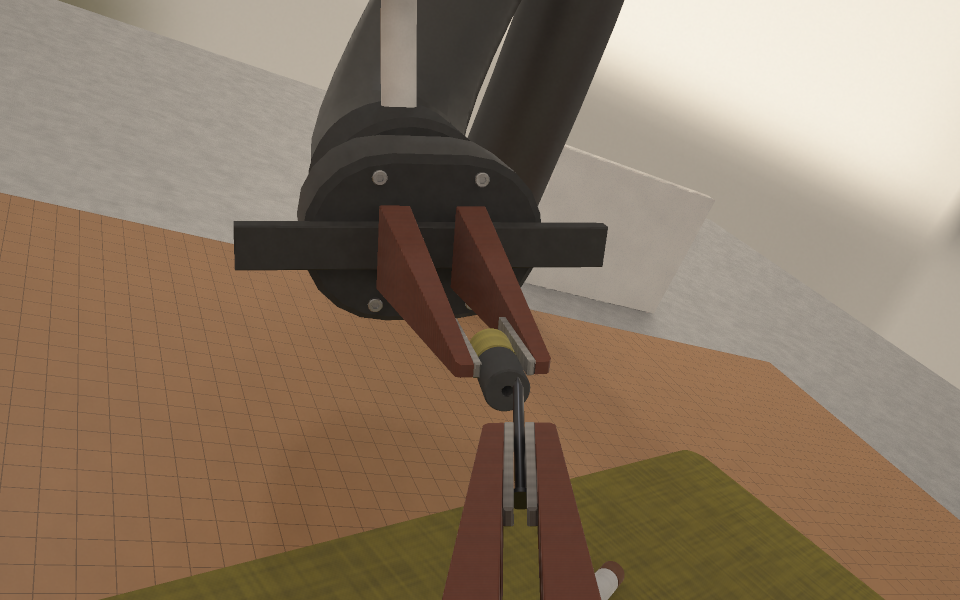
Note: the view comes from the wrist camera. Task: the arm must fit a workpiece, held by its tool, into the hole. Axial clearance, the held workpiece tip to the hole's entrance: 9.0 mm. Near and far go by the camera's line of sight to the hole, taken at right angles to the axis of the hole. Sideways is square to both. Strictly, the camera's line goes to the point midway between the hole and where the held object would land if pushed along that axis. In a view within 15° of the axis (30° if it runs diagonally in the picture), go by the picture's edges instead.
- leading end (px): [517, 377]
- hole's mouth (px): [507, 391]
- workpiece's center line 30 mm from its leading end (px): [520, 485]
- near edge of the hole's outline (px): [505, 386]
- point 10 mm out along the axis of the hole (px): [516, 413]
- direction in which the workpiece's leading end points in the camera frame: [0.02, -0.60, 0.80]
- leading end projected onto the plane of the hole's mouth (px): [509, 358]

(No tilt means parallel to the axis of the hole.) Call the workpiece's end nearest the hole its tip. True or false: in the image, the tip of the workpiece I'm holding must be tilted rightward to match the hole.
False

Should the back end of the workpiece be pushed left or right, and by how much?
Right, 15°

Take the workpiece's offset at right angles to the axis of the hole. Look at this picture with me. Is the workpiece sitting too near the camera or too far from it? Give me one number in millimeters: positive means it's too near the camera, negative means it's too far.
+7.6 mm

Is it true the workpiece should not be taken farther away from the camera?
No

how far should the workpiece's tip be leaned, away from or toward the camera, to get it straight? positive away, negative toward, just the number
+9°

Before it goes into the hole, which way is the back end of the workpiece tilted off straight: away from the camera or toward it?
The back end is tilted 9° away from the camera.
